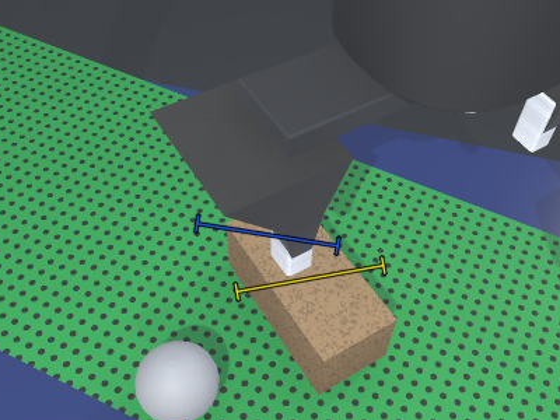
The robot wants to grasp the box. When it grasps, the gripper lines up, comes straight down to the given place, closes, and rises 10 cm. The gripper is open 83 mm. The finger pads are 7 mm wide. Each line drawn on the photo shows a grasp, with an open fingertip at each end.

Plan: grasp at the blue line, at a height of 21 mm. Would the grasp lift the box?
No.
